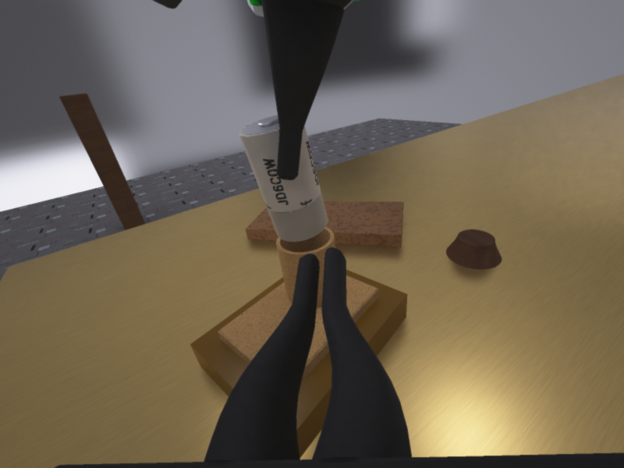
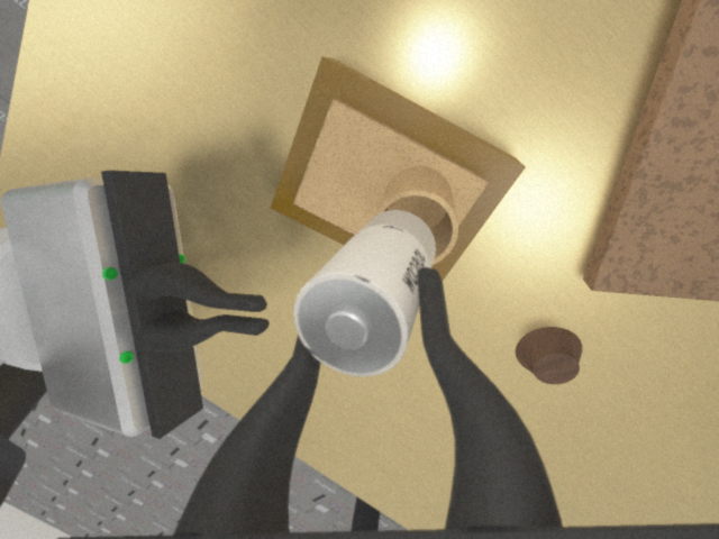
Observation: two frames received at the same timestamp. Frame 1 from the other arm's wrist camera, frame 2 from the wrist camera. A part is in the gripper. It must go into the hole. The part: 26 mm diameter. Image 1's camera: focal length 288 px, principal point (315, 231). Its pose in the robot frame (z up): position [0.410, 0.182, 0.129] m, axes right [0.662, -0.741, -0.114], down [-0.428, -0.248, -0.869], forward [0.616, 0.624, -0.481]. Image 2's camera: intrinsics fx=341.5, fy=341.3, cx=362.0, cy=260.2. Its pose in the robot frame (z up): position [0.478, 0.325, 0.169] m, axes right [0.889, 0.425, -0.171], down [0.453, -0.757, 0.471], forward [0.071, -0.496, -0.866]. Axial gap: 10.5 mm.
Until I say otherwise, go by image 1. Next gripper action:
Swing the part's rear end 7° to the right and 5° away from the viewer, pivoting on its leading end. Shift the part 5.6 mm away from the viewer. Then guide it straight in.
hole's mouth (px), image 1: (305, 238)
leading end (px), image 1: (302, 225)
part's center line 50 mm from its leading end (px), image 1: (270, 123)
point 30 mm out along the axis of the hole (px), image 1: (296, 184)
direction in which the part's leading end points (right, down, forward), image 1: [0.23, 0.80, 0.56]
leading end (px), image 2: (397, 246)
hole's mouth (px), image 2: (414, 231)
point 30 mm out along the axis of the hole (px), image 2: (410, 272)
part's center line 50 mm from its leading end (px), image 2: (347, 328)
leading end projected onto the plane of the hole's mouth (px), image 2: (399, 234)
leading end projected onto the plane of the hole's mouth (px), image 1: (305, 243)
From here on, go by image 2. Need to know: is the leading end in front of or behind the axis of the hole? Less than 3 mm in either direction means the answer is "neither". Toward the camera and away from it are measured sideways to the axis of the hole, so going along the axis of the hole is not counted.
neither
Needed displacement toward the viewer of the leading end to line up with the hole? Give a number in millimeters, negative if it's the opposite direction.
2.1
